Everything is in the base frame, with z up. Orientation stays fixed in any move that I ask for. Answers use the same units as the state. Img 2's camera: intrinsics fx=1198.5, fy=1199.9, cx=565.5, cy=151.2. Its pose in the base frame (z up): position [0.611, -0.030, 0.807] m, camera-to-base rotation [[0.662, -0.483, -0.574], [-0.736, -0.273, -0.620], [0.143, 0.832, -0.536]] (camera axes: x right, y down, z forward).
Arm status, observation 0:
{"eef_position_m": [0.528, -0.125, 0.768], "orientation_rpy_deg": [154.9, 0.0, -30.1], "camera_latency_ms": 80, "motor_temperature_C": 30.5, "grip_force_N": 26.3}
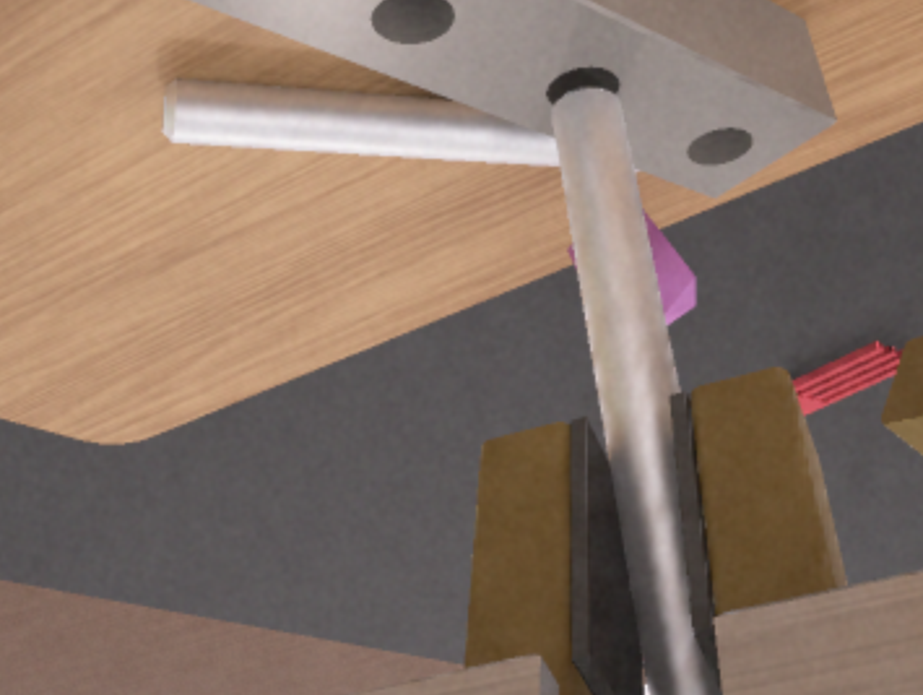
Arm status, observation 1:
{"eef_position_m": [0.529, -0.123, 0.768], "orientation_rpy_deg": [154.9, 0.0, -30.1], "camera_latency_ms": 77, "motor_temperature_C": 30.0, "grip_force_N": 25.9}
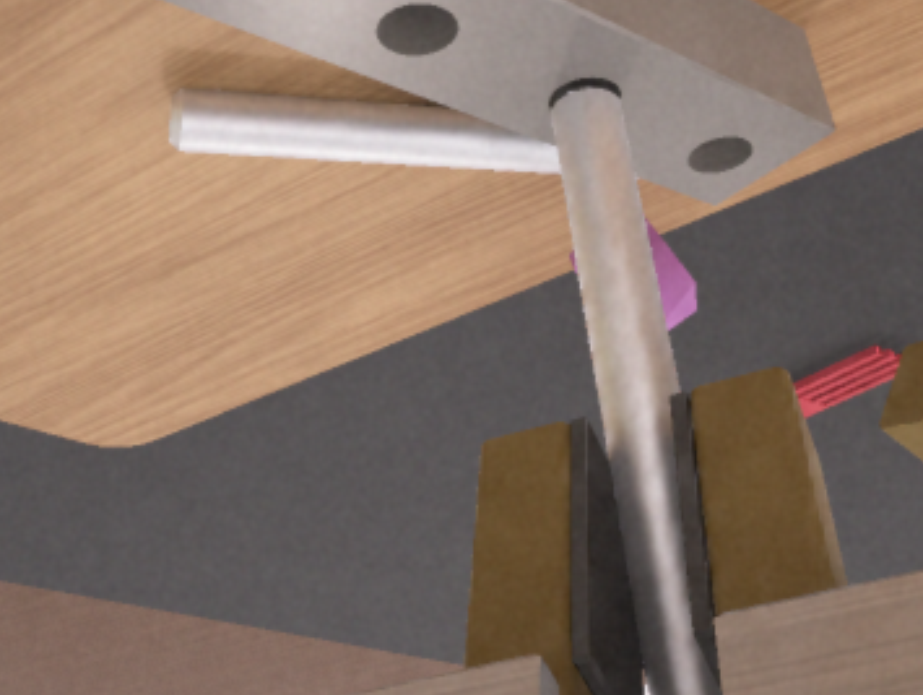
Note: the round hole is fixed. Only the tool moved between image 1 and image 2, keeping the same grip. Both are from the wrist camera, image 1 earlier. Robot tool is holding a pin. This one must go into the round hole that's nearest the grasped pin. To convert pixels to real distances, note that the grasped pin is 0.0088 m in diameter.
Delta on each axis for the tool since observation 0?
[0.001, 0.002, 0.000]
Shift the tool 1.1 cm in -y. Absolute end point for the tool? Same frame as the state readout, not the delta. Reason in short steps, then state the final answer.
Now at [0.529, -0.123, 0.768]
Move by [0.000, -0.011, 0.000]
x: 0.529 + 0.000 = 0.529
y: -0.123 - 0.011 = -0.134
z: 0.768 + 0.000 = 0.768
Answer: [0.529, -0.134, 0.768]
